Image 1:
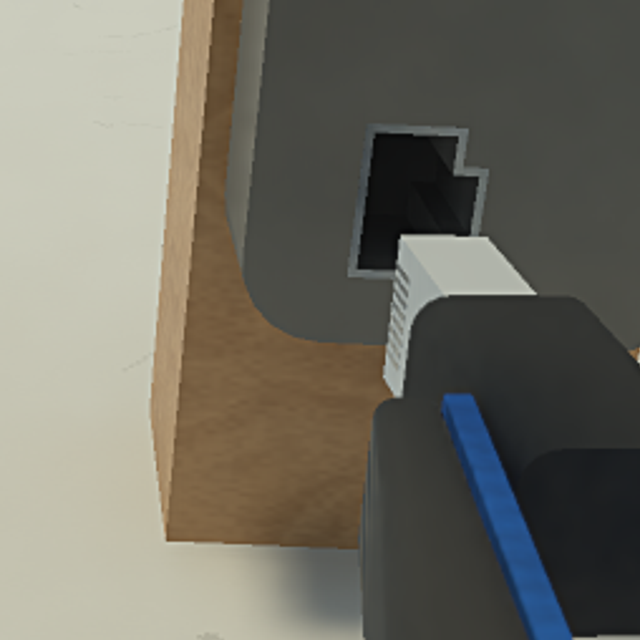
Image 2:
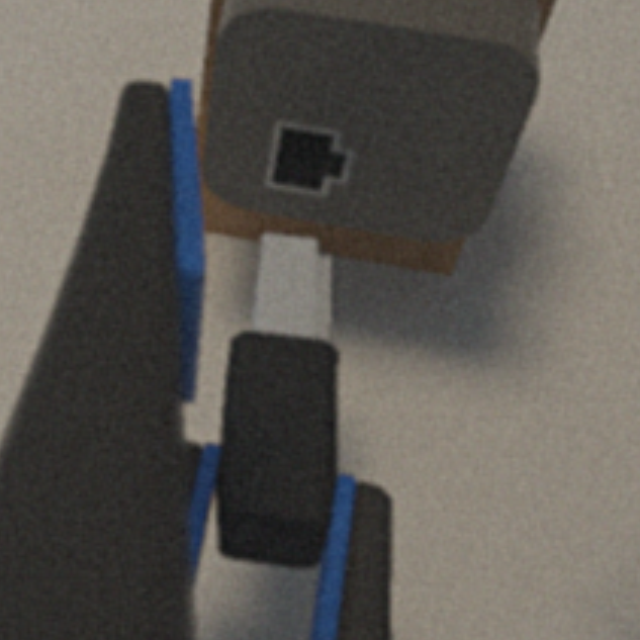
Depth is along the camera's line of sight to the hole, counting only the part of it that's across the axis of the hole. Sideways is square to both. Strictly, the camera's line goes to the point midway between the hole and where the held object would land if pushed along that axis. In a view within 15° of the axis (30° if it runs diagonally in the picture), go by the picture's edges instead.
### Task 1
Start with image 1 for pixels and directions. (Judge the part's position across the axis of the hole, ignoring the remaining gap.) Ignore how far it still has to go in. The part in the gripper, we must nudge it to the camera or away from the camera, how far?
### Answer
To the camera, 2.7 mm.
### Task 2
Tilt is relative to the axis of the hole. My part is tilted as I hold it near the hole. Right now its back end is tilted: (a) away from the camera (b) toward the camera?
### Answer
a
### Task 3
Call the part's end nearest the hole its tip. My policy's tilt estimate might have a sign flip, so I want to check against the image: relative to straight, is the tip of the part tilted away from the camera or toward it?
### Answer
The tip is tilted toward the camera.
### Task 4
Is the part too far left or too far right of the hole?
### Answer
left
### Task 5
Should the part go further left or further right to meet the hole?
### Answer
right
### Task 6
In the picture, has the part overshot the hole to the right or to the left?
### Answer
It has overshot to the left.
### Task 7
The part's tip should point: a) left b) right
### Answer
b
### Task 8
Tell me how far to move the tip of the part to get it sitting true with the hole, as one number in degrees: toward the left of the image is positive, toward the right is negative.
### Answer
-3°
